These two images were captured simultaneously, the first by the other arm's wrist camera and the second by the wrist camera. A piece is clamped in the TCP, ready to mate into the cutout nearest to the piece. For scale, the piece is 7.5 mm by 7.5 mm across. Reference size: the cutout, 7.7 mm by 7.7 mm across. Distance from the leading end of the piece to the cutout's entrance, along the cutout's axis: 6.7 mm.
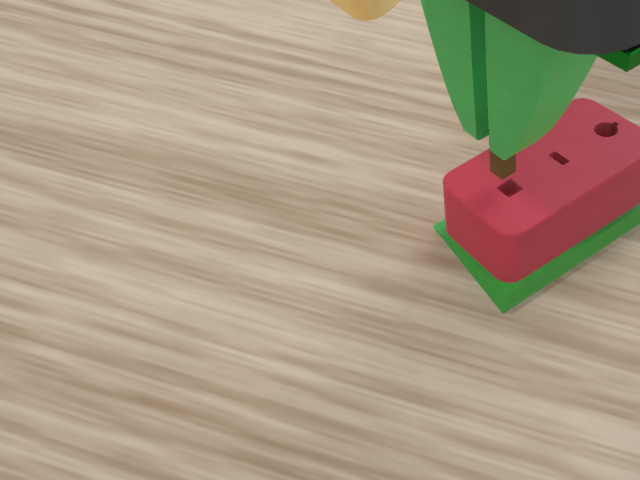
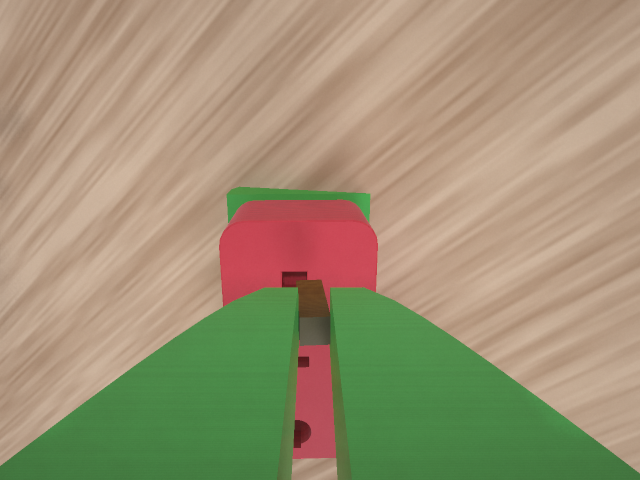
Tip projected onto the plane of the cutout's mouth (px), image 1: (502, 182)
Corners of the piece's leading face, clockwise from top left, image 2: (295, 280), (321, 279), (321, 303), (296, 304)
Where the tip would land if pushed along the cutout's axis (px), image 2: (308, 283)
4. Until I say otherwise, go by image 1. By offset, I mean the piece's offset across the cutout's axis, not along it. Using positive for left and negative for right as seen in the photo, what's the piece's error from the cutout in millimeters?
+3 mm
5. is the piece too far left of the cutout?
yes
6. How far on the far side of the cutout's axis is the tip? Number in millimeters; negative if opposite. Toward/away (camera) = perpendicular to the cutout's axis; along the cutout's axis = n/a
3
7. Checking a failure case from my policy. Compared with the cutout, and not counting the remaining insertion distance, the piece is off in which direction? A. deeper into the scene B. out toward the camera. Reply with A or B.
A
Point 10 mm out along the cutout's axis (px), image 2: (294, 296)
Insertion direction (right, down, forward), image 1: [0.19, 0.65, 0.73]
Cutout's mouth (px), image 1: (509, 187)
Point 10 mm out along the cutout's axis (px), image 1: (510, 170)
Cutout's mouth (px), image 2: (294, 283)
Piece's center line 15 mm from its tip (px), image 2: (312, 314)
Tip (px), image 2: (308, 291)
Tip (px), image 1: (503, 171)
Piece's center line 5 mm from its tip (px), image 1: (502, 162)
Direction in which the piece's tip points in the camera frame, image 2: [-0.08, -0.28, 0.96]
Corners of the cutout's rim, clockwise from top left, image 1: (496, 187), (510, 178), (523, 188), (508, 197)
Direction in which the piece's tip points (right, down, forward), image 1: [0.21, 0.68, 0.70]
